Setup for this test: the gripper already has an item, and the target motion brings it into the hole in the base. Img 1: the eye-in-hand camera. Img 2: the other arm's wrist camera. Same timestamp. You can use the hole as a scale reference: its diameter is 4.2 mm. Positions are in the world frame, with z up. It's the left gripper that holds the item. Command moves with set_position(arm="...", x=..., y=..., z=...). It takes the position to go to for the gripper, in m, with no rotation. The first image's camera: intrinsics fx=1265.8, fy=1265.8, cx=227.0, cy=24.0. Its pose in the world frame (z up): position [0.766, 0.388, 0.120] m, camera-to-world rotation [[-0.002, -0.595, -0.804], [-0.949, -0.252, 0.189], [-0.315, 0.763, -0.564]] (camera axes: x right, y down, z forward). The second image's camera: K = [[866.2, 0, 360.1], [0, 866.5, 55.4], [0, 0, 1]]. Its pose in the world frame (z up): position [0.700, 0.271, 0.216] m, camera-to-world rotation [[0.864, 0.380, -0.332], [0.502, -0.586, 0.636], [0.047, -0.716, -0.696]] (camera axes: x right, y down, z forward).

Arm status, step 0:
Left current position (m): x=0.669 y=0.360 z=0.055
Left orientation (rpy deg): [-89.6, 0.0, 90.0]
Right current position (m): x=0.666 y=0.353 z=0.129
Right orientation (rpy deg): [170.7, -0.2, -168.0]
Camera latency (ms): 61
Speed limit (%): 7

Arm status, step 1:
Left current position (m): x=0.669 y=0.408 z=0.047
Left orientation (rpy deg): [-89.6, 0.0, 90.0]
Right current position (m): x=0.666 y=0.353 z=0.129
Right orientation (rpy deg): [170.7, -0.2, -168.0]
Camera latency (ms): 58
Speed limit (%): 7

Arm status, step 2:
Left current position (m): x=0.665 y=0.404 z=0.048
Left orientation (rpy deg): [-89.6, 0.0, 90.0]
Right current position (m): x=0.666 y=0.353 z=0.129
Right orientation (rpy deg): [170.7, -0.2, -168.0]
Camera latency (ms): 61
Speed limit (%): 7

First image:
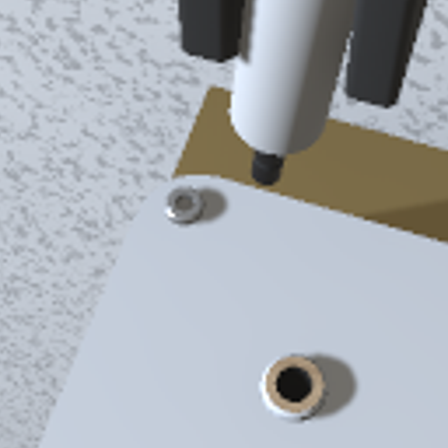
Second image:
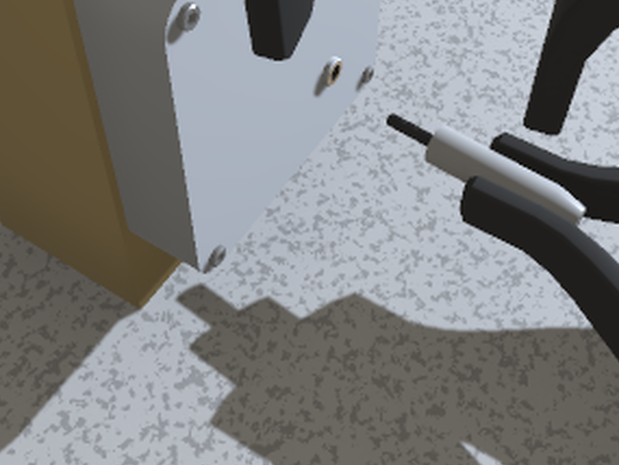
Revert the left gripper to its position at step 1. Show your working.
Now at x=0.665 y=0.404 z=0.048
Move by x=0.004 y=0.004 z=-0.001
x: 0.665 + 0.004 = 0.669
y: 0.404 + 0.004 = 0.408
z: 0.048 - 0.001 = 0.047
=> set_position(arm="left", x=0.669, y=0.408, z=0.047)
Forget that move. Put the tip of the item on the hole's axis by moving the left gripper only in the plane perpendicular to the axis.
set_position(arm="left", x=0.665, y=0.395, z=0.067)
